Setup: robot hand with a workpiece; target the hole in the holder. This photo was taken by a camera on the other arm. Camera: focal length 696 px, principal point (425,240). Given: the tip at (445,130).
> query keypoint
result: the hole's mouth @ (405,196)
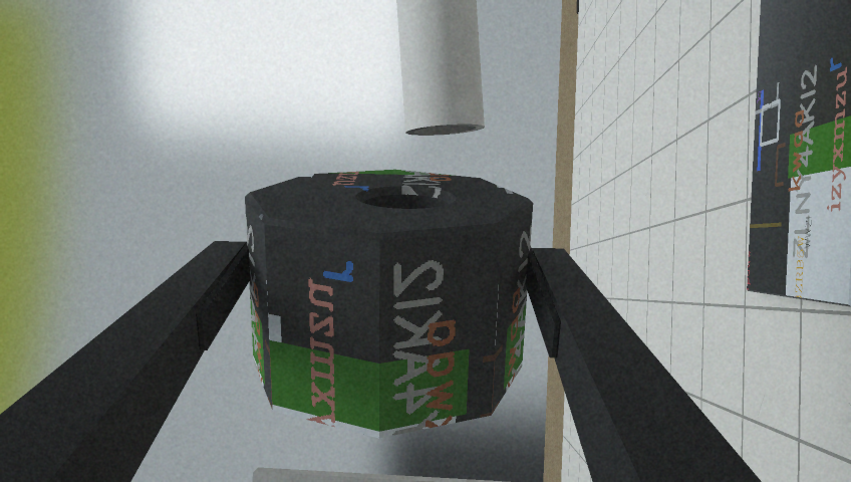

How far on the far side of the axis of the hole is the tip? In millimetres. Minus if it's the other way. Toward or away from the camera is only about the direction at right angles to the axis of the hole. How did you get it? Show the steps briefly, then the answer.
Tip at (445,130), hole at (405,196)
Gap along the axis ≈ 11.4 mm
Pushed straight in, it lands at (443,185)
Its miss has a component of 12.1 px to the far side
Scale that way ≈ 1.08 px/mm
Offset = 12.1 / 1.08 = 11.2 mm
=> 11.2

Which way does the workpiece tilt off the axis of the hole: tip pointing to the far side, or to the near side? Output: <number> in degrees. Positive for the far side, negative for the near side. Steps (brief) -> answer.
If it were straight, the workpiece would be seen about 83° from end-on
It's seen about 97° from end-on
Its rear end leans 97 - 83 = 14° to the far side, so its tip points to the near side
=> -14

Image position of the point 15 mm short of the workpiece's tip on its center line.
(440,55)

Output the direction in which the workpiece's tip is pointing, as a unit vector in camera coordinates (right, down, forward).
[0.07, 1.00, 0.03]

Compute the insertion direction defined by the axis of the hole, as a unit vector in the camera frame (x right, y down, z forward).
[-0.02, 0.96, 0.28]

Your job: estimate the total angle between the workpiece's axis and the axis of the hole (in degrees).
15
